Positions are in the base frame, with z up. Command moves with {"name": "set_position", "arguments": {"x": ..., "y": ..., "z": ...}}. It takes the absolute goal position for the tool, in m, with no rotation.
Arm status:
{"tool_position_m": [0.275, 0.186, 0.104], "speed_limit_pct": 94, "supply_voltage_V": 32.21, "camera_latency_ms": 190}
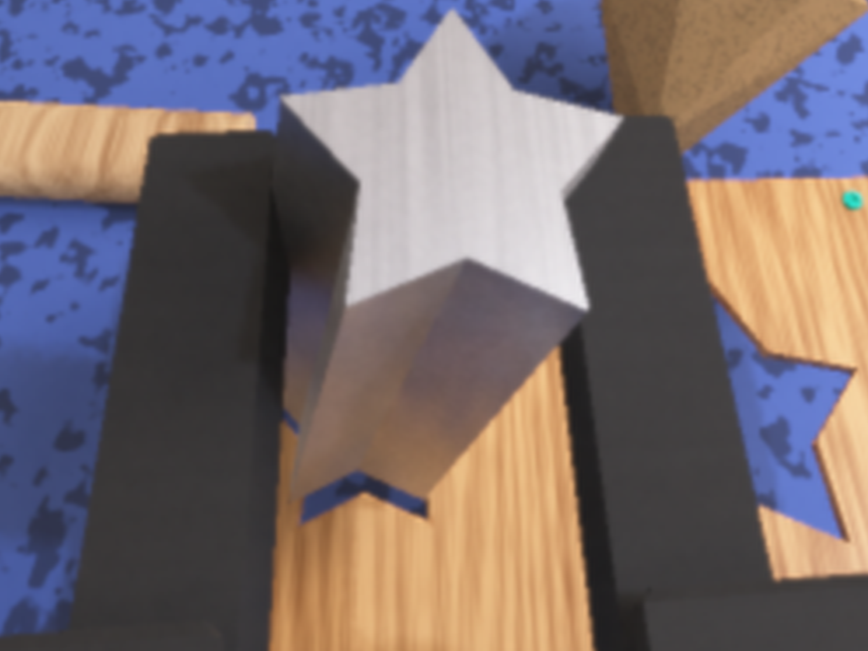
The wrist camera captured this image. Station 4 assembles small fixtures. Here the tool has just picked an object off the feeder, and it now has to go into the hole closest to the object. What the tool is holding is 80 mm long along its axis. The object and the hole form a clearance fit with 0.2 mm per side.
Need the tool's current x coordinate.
0.275 m

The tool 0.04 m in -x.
{"name": "set_position", "arguments": {"x": 0.235, "y": 0.186, "z": 0.104}}
